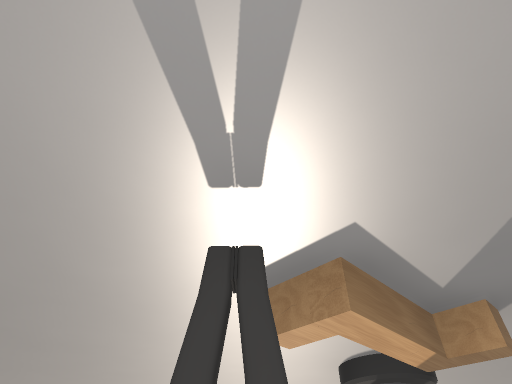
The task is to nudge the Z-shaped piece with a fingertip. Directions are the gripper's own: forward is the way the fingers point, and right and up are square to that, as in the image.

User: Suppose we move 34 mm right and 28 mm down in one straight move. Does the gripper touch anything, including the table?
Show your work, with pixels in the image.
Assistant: Path of the gripper's tip: (236, 254) to (312, 284)
Height above the table: 21 mm to 21 mm
Nothing is in the way.
Answer: No

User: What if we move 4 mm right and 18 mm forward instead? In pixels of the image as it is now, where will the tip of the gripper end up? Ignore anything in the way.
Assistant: (247, 219)

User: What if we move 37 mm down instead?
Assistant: (240, 293)

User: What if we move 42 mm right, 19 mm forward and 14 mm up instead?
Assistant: (336, 194)
